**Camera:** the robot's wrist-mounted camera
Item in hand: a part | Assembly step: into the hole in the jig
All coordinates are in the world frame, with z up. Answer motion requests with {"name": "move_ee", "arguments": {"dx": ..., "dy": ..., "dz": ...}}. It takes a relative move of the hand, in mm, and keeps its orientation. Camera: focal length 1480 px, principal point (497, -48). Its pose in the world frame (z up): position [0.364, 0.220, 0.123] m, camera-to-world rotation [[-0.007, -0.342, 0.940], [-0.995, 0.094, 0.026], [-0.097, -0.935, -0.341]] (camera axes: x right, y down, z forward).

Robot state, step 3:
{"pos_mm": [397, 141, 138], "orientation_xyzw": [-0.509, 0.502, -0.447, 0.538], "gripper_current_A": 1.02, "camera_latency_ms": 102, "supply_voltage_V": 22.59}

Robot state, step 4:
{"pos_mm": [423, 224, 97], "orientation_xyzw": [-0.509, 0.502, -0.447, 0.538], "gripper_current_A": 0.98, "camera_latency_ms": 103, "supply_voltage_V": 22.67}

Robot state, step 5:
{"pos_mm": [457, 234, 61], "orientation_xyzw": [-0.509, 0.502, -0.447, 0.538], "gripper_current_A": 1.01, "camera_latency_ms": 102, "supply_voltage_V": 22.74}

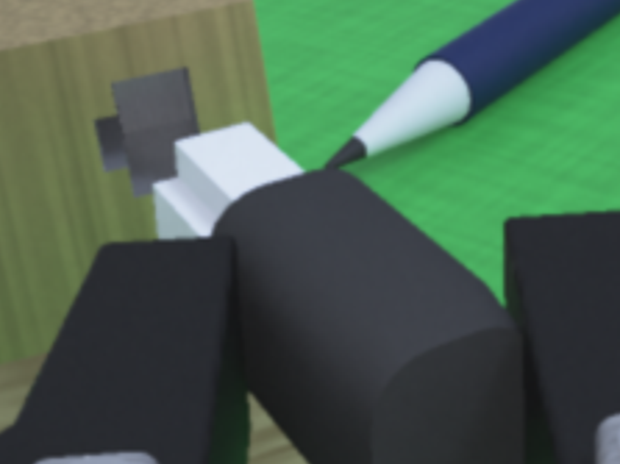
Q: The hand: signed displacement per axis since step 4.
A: [34, 10, -36]

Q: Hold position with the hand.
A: {"name": "move_ee", "arguments": {"dx": 0, "dy": 0, "dz": 0}}

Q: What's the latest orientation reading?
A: [-0.509, 0.502, -0.447, 0.538]

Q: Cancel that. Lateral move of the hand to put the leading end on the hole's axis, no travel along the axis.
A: {"name": "move_ee", "arguments": {"dx": -1, "dy": 3, "dz": 0}}
